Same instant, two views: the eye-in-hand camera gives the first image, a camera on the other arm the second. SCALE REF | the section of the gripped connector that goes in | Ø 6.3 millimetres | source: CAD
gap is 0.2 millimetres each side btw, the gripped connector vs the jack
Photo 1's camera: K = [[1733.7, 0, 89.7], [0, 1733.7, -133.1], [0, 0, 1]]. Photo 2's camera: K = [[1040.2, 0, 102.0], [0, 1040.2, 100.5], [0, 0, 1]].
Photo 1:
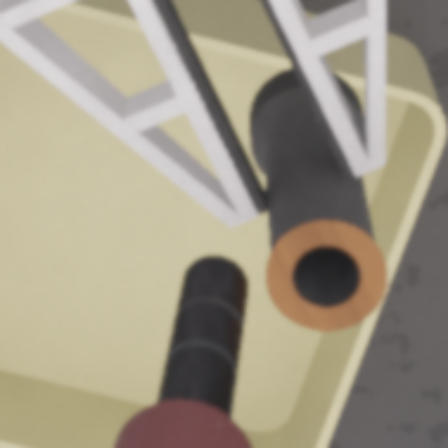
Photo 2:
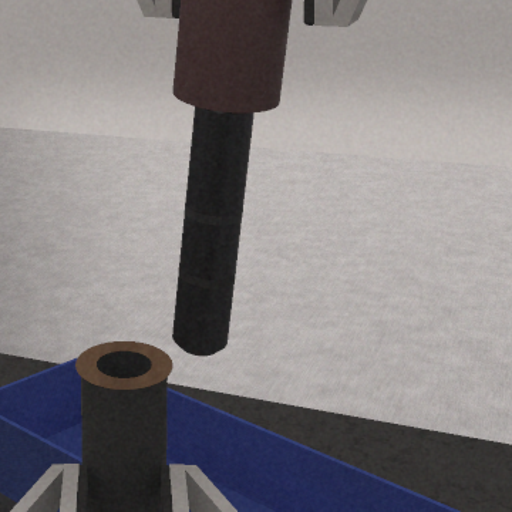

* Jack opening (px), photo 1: [326, 276]
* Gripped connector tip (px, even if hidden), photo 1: [216, 280]
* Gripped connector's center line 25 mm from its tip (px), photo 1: [190, 428]
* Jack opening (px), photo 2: [124, 364]
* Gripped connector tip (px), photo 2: [199, 346]
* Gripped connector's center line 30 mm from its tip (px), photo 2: [225, 96]
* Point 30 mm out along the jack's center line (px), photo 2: [123, 130]
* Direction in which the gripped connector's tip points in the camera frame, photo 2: [-0.07, 0.95, 0.29]
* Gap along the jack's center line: 6.2 mm
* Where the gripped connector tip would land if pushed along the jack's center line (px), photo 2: [198, 394]
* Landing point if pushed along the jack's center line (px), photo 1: [216, 249]

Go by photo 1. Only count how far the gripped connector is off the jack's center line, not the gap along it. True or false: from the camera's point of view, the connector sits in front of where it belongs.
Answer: True
